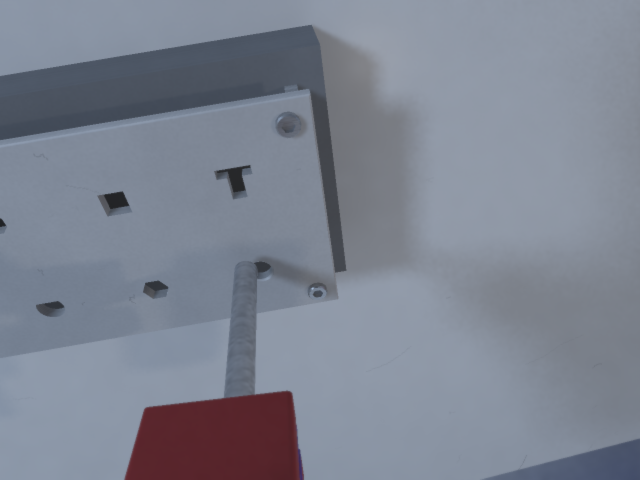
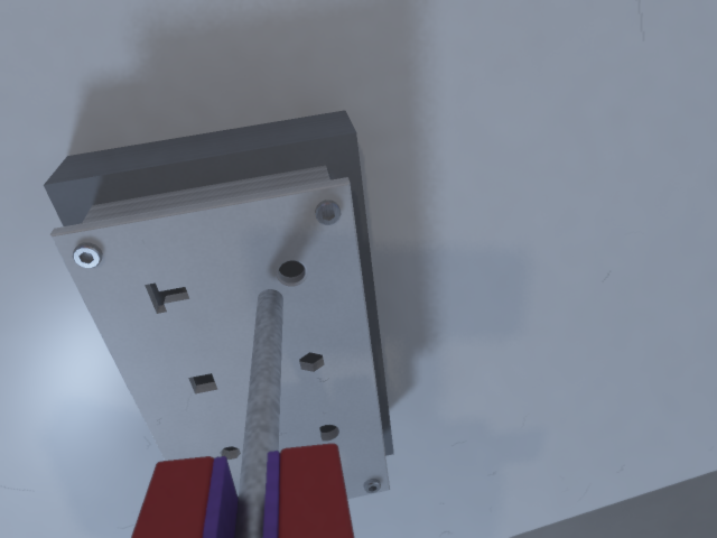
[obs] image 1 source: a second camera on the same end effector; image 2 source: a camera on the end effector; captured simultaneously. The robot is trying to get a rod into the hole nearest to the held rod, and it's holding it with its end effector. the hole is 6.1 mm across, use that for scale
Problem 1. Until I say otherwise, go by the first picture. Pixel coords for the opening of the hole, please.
[260, 271]
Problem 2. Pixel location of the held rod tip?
[246, 268]
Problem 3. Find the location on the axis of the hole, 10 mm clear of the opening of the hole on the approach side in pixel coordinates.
[261, 299]
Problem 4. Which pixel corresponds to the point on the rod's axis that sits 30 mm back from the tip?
[241, 364]
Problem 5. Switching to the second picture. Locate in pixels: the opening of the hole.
[292, 273]
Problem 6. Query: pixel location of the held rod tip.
[270, 297]
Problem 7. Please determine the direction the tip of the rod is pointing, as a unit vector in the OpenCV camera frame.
[-0.09, -0.55, 0.83]
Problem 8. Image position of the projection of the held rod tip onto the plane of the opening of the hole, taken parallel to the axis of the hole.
[270, 287]
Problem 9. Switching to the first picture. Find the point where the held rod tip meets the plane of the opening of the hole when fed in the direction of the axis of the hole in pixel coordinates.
[246, 257]
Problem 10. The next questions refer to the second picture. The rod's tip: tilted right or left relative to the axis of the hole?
Right
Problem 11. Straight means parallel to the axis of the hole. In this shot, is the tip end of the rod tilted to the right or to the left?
It's tilted to the right.
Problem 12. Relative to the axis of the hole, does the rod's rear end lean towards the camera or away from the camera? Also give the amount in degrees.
Away, 1°
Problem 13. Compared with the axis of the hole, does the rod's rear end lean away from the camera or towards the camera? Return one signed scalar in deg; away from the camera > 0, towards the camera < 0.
+1
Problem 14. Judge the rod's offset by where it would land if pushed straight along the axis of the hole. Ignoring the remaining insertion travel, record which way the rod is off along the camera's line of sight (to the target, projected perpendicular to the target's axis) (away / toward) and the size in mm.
Away, 3.3 mm
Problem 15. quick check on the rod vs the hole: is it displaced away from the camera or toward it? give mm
away from the camera, 3.3 mm
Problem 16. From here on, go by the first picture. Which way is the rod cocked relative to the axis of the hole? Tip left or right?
Right
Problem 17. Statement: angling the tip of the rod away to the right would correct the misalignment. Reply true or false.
false
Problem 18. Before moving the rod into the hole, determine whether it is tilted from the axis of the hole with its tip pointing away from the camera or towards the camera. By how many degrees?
Away, 4°
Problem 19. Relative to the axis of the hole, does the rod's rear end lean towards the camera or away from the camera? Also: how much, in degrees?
Towards, 4°
